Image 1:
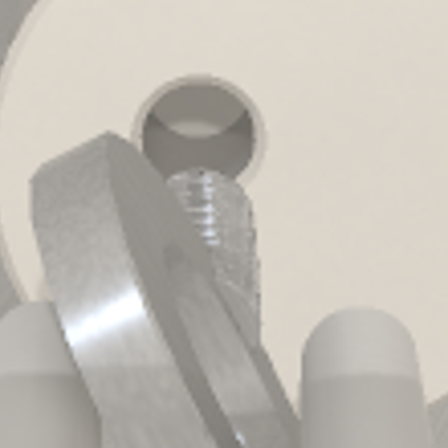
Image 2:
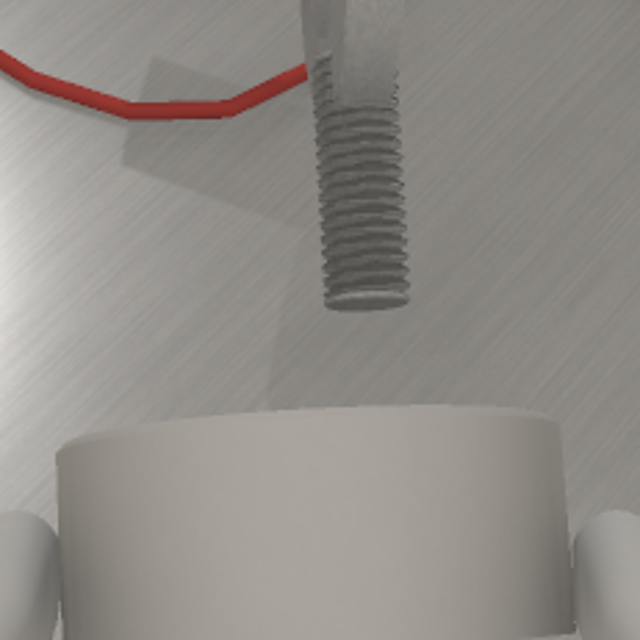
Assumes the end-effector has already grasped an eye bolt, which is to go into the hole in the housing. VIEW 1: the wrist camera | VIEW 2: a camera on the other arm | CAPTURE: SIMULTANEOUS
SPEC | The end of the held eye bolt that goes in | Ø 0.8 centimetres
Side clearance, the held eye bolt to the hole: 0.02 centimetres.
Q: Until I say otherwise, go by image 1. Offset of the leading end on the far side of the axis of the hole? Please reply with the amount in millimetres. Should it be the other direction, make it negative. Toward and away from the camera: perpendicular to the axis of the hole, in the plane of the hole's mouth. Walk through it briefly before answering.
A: Image 1: leading end at [199, 220], hole at [198, 140]
Image 2: leading end at [367, 304], hole at [365, 426]
Let g be the gap along the axis, d the offset away from image 1's camera, and s the offset to the right in image 1
s ≈ 0.0 mm
In image 1 it looks 5.6 mm out along the axis: 0.28 g + 0.96 d = 5.6
In image 2 it looks 10.6 mm out along the axis: 1.0 g - 0.09 d - 0.03 s = 10.6
Solving: g = 10.8 mm, d = 2.7 mm
Answer: 2.7
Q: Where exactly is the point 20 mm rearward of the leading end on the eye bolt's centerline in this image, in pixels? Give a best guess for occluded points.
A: [199, 318]
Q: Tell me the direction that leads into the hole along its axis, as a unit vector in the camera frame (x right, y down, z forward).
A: [0.00, -0.25, 0.97]
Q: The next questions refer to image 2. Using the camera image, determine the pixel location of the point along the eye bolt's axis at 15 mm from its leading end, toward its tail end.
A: [358, 139]
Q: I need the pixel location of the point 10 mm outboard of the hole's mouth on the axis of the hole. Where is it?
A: [359, 311]
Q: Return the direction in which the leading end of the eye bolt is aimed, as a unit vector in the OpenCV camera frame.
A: [0.05, 0.99, -0.15]
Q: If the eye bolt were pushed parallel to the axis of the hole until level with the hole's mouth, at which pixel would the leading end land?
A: [375, 428]
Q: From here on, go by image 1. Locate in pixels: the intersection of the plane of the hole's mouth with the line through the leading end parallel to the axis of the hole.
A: [199, 175]
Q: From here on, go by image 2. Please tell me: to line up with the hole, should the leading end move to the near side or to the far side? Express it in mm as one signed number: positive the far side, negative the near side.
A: -2.5
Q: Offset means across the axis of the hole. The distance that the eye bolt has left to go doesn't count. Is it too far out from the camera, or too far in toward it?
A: Too far out from the camera, 2.5 mm.
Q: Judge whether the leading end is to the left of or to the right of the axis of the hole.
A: right
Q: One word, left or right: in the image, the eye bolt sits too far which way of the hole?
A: right
